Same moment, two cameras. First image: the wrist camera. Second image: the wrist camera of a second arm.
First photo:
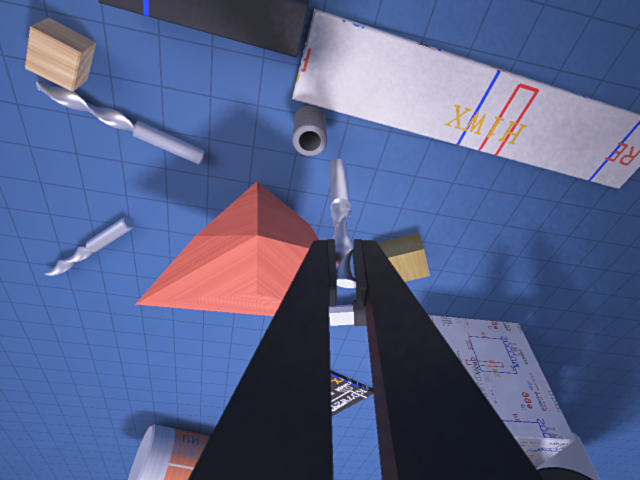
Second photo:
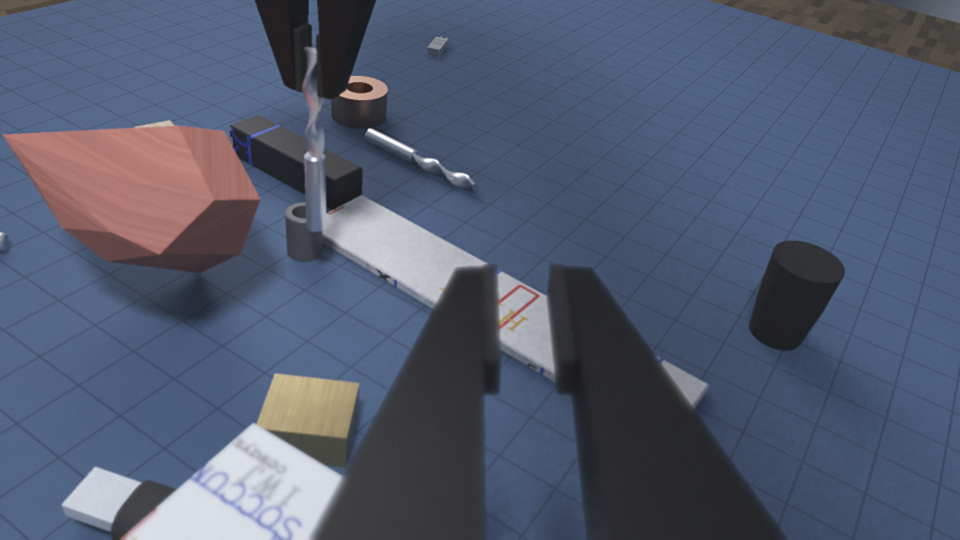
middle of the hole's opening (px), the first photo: (309, 141)
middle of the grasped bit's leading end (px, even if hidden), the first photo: (337, 165)
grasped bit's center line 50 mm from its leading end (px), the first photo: (343, 245)
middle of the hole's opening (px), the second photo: (303, 211)
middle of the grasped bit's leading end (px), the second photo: (316, 227)
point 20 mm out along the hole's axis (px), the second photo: (302, 165)
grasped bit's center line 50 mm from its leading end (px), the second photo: (313, 98)
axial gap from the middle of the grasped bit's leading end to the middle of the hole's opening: 2.4 mm
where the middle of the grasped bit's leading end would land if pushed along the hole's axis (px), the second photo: (316, 233)
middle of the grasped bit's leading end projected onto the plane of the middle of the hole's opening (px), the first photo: (337, 162)

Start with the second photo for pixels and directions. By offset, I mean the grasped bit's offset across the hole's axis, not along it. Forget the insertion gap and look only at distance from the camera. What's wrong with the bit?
Too close to the camera.

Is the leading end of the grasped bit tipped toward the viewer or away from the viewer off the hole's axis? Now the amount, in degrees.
toward, 2°

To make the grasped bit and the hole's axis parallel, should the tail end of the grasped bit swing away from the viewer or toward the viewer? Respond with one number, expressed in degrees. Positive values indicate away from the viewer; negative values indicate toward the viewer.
-2

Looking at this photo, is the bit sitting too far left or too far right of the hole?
It's sitting too far right.

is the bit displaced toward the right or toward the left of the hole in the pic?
toward the right

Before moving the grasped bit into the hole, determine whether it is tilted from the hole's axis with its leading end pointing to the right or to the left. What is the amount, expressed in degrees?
0°

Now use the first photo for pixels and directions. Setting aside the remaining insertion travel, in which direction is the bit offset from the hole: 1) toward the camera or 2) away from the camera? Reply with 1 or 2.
2
